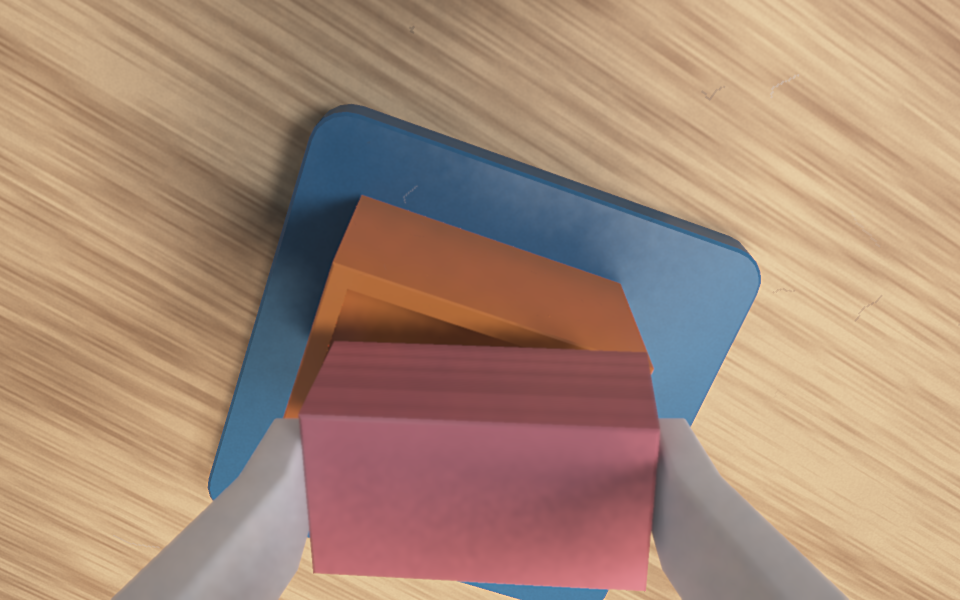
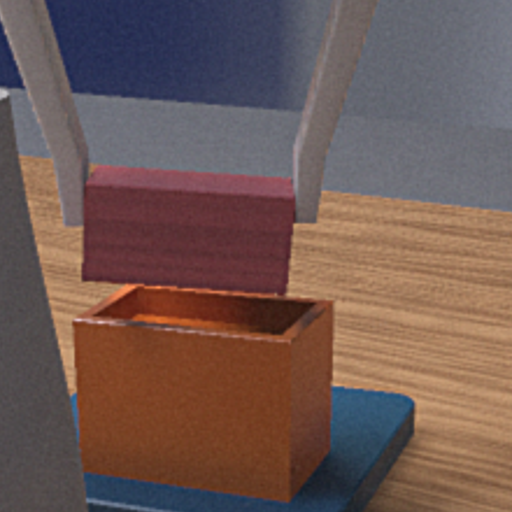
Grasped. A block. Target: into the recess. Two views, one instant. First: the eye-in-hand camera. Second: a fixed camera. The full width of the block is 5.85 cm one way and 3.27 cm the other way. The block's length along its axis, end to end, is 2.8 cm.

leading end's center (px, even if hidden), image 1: [488, 420]
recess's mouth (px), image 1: [461, 406]
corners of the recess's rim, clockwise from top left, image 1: [347, 288], [626, 380], [565, 512], [300, 431]
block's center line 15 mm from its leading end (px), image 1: [482, 464]
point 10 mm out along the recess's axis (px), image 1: [461, 430]
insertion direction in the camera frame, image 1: [0.00, -0.37, 0.93]
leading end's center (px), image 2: [186, 275]
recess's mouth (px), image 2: [205, 309]
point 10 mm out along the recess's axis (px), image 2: [204, 276]
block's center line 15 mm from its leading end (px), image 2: [189, 224]
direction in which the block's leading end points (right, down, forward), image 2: [-0.06, 0.92, 0.39]
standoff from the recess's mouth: 11.2 mm
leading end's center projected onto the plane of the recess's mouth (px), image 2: [186, 312]
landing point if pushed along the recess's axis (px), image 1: [488, 393]
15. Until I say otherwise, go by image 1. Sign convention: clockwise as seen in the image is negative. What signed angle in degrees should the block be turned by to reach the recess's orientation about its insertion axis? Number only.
-20
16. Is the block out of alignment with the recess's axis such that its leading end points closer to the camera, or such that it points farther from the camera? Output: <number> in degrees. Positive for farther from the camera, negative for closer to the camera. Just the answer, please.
-3
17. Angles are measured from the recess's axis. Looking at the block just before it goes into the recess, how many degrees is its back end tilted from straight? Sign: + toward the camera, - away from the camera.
-3°
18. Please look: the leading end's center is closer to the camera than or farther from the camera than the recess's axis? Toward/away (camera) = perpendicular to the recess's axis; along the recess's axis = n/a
closer
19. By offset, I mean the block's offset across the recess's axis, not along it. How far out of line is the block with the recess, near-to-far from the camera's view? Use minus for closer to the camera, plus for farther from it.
-2.9 mm
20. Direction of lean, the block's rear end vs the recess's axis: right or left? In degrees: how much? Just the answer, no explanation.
5° left
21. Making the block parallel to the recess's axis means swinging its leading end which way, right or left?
left
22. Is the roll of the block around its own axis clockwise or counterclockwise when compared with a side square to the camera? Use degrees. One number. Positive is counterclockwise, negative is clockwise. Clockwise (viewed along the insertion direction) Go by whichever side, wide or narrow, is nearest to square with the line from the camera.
7
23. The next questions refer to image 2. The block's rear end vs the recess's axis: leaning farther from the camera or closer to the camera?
farther
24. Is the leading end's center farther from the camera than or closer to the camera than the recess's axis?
closer
